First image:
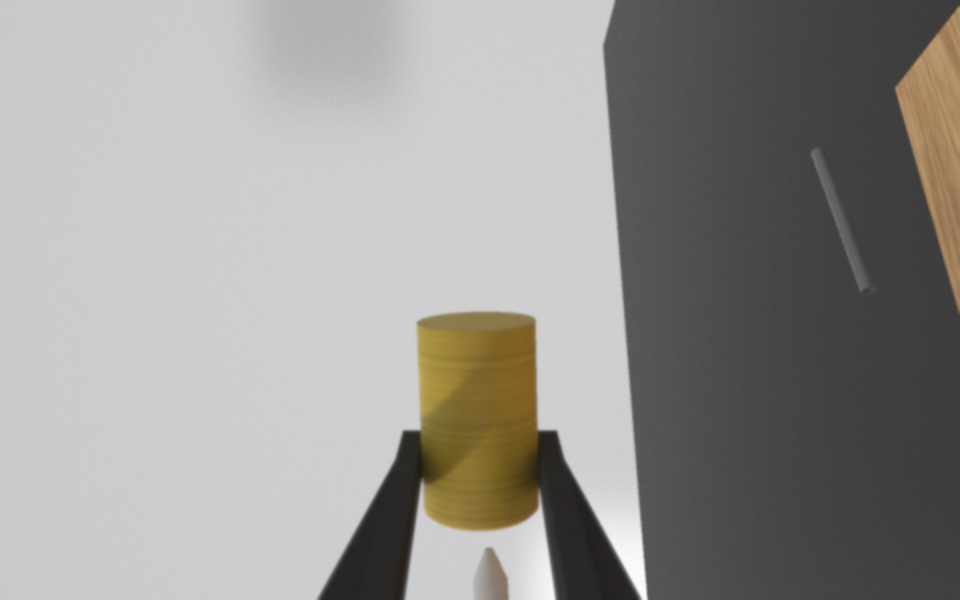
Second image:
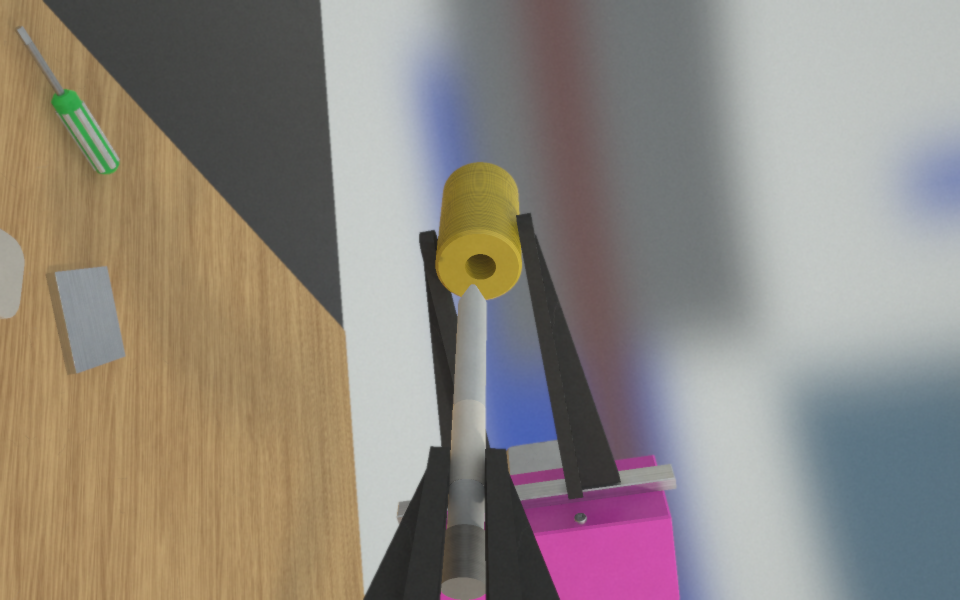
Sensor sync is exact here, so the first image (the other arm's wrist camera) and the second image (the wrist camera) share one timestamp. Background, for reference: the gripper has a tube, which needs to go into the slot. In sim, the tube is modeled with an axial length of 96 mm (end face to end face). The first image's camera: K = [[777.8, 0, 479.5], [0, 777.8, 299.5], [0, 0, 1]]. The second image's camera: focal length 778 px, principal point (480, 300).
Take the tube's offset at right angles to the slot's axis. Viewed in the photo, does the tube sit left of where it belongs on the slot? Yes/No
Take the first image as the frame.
No

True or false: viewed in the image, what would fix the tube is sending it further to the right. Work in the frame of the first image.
False

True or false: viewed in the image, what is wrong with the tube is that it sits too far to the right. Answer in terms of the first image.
True

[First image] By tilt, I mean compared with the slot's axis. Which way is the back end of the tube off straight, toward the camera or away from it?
Toward the camera, by 6°.

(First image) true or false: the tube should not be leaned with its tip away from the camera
true
